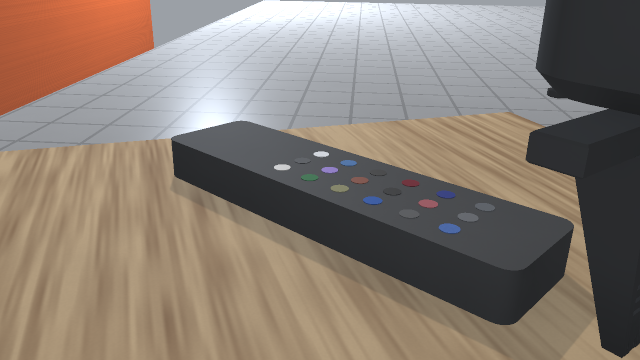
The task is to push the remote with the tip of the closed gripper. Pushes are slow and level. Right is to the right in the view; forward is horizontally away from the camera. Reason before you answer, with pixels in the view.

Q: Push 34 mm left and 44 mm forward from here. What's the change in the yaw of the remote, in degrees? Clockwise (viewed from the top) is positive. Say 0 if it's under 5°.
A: Center of mass: [336, 194]
Path: [621, 344] to [455, 259]
Looking along the push, its line passes 1 mm left of the center of mass.
That leaves almost no lever to turn it.
Answer: 0
